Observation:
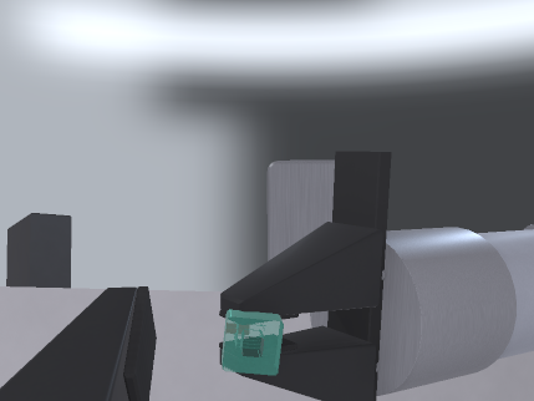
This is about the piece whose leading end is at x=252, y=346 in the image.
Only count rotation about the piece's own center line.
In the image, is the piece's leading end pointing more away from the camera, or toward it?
toward
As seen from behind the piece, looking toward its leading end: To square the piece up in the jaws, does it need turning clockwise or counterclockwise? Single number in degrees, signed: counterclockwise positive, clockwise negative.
-5
